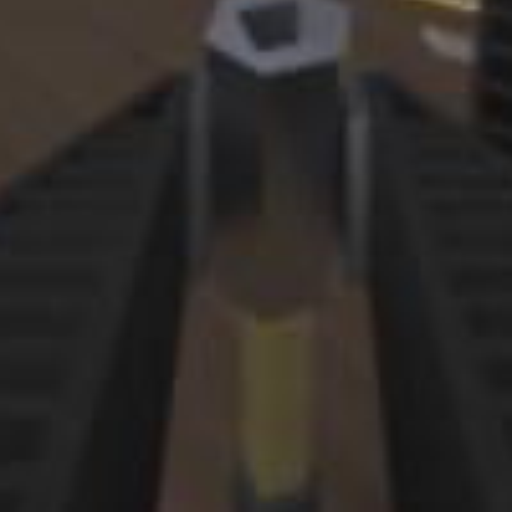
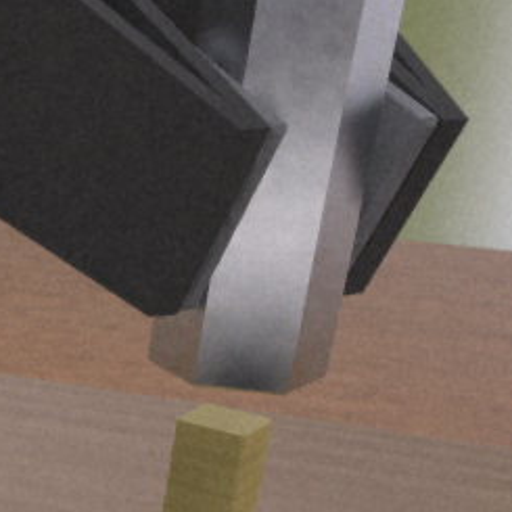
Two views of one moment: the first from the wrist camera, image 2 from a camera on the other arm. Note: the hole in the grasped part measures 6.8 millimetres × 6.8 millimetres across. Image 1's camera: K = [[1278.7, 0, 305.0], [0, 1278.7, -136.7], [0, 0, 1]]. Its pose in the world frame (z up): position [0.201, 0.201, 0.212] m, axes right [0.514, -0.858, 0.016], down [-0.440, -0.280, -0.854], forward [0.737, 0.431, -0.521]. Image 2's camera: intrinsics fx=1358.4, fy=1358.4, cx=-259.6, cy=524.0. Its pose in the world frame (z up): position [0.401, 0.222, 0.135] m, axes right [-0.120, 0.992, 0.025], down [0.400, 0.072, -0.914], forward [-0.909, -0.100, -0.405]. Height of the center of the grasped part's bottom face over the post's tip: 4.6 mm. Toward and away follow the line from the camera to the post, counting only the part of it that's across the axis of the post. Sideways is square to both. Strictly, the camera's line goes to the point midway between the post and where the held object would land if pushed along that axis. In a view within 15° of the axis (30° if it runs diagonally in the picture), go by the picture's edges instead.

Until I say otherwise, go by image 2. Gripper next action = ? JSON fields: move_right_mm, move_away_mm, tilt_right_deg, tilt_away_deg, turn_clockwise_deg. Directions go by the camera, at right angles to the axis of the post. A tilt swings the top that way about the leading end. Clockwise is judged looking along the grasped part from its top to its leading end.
{"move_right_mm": -0.1, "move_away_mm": 0.0, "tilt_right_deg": 0, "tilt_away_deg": 0, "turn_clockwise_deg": -4}
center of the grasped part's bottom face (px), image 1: (277, 271)
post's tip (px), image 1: (277, 299)
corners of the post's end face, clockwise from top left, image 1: (240, 287), (291, 269), (314, 311), (262, 330)
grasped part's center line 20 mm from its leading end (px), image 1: (278, 136)
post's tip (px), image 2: (224, 419)
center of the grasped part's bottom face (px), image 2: (234, 370)
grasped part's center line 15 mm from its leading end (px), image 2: (266, 195)
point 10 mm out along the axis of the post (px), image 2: (244, 308)
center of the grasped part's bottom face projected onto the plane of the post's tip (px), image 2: (225, 419)
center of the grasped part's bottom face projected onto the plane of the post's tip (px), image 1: (277, 298)
